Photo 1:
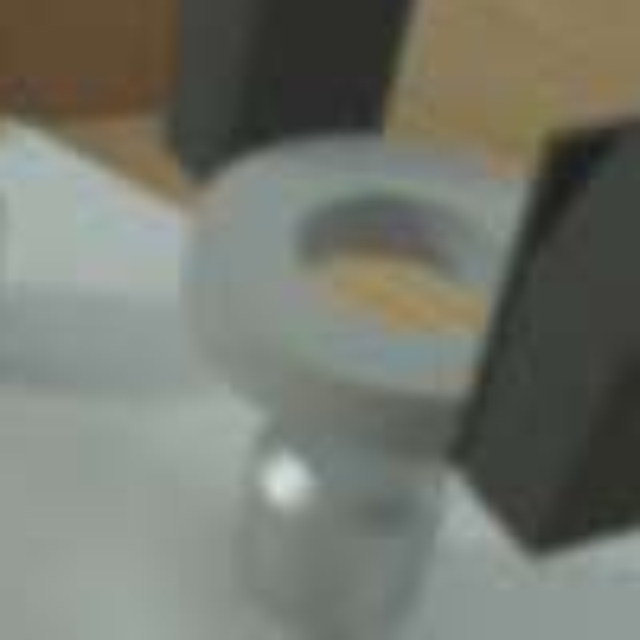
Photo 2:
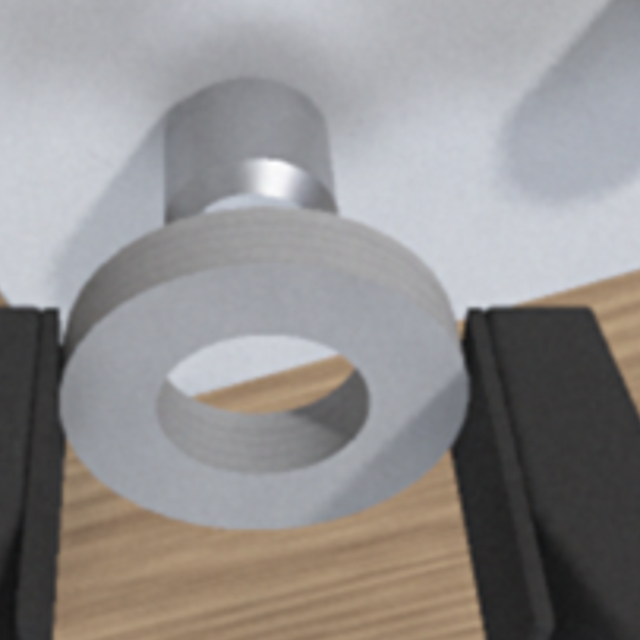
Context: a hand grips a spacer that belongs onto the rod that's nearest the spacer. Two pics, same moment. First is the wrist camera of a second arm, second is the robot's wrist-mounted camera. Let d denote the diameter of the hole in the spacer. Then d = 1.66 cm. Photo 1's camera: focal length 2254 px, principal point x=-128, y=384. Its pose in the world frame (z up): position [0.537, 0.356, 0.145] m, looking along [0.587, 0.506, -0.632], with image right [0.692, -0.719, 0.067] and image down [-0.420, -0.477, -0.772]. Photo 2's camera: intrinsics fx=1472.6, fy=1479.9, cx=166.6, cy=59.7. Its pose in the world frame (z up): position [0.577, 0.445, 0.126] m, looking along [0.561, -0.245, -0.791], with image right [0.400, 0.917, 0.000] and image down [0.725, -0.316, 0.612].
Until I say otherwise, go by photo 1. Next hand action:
It's lined up and straight, so guide it straight on.
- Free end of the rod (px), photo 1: x=357, y=446
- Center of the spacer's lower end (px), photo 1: x=389, y=325
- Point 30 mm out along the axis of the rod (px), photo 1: x=446, y=116
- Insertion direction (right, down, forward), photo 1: [-0.07, 0.77, 0.63]
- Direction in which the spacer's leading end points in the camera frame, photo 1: [-0.07, 0.77, 0.63]
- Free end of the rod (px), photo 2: x=252, y=242
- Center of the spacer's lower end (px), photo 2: x=259, y=347
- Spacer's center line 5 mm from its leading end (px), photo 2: x=262, y=396
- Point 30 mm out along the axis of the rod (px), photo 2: x=271, y=544
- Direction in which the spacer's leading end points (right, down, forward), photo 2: [0.00, -0.61, 0.79]
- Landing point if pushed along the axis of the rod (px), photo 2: x=252, y=242
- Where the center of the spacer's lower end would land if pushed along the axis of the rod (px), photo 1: x=357, y=446
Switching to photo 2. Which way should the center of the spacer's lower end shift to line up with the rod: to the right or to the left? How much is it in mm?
0 mm
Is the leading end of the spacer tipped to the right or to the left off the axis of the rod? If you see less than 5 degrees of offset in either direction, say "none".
none
